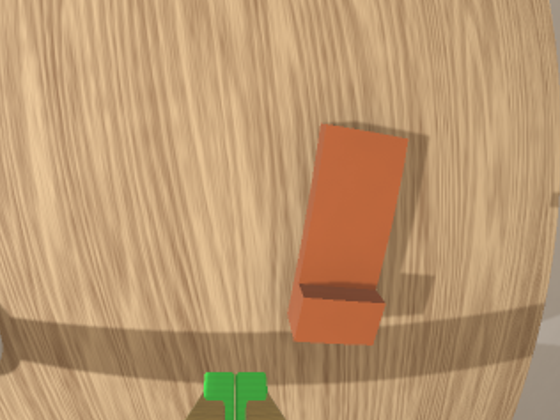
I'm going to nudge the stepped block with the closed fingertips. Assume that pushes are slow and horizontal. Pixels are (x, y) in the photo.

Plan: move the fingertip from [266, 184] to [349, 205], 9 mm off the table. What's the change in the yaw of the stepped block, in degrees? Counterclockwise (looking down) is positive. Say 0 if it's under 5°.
-25
